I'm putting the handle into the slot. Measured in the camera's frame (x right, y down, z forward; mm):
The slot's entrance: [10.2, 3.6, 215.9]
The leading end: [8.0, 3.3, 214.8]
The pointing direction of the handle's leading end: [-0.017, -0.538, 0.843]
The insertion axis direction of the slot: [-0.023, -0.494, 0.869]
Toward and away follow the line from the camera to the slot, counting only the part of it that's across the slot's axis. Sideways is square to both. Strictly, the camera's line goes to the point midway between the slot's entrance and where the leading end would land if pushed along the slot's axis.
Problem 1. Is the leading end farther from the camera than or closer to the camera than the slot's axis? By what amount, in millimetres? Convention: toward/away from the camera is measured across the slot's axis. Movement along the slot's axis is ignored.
closer, 1.0 mm

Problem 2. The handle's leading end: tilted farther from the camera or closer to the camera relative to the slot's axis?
closer

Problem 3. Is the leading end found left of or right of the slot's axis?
left

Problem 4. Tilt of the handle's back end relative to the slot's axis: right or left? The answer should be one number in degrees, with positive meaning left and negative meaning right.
1
